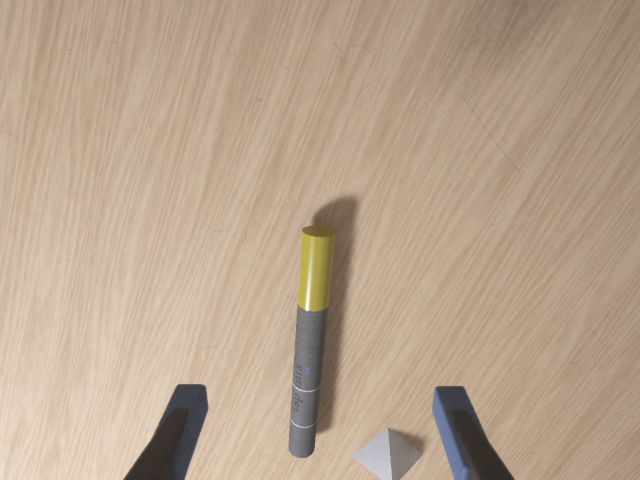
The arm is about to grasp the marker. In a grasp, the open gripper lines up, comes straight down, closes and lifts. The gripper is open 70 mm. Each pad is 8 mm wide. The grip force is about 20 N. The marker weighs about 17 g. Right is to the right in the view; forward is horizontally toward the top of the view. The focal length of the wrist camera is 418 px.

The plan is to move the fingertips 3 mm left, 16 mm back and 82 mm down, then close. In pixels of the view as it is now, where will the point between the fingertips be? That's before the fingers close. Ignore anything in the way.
(314, 306)

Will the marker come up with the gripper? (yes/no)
no

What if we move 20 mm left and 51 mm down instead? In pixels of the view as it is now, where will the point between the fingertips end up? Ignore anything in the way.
(274, 311)

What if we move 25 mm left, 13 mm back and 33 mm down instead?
(258, 364)

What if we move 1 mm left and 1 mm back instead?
(316, 400)

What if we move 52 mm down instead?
(320, 310)

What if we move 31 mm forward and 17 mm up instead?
(319, 345)

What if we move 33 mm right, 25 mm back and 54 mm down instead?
(394, 356)
